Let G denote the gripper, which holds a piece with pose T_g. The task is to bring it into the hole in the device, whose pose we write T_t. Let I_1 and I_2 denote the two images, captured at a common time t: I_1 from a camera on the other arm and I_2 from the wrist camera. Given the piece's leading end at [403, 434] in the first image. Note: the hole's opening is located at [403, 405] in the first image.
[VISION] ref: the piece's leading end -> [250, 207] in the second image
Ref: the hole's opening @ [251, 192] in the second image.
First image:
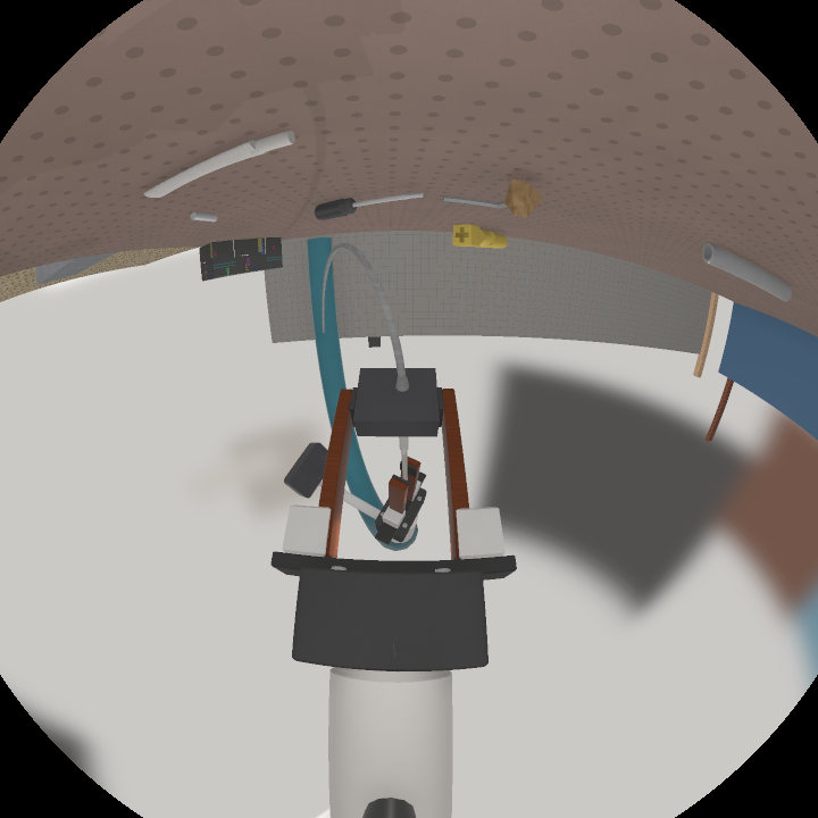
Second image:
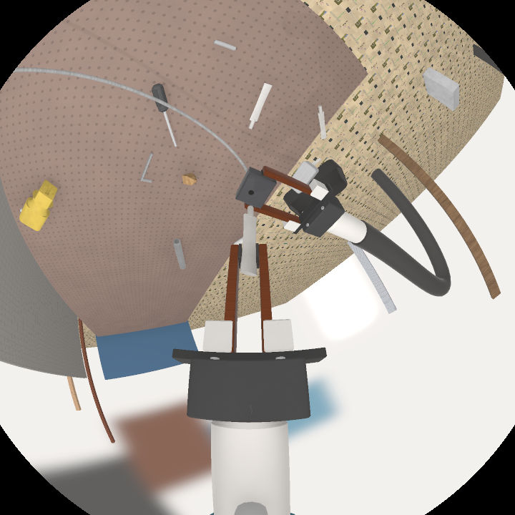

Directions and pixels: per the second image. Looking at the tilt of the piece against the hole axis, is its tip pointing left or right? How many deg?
0 degrees

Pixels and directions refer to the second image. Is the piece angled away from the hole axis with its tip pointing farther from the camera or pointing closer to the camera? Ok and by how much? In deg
0 degrees
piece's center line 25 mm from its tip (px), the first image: [404, 452]
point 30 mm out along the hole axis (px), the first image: [403, 434]
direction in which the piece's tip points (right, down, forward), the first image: [0.00, -0.60, -0.80]
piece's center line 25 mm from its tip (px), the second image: [250, 223]
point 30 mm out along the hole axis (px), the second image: [250, 207]
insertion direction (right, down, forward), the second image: [0.00, -0.78, 0.63]
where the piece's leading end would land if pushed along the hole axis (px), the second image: [251, 192]
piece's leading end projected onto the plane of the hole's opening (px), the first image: [402, 405]
